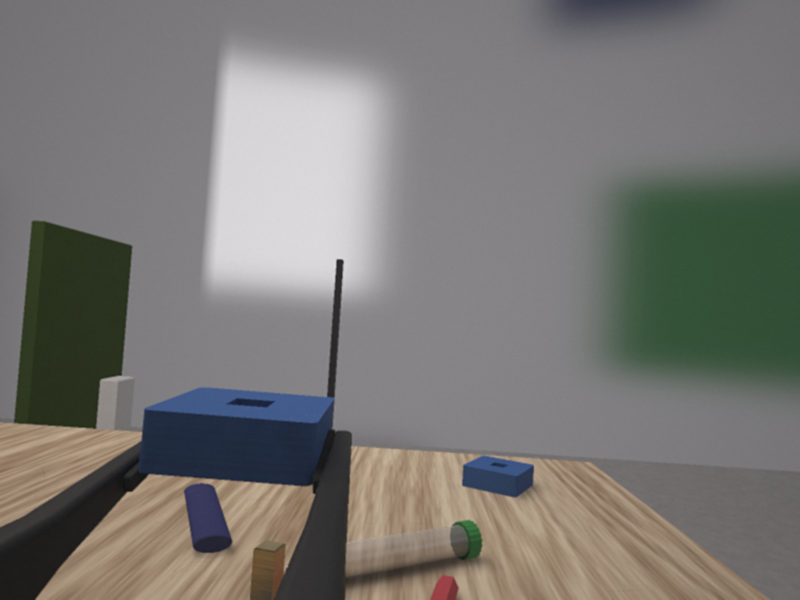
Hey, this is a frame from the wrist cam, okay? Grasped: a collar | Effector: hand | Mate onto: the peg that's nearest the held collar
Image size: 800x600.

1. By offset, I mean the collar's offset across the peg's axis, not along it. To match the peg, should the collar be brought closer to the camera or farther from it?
Farther

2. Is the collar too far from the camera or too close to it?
Too close to the camera, by 2.0 mm.

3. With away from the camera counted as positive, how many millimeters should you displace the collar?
2.0 mm

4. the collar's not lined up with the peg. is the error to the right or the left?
to the left

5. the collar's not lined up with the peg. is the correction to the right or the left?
to the right
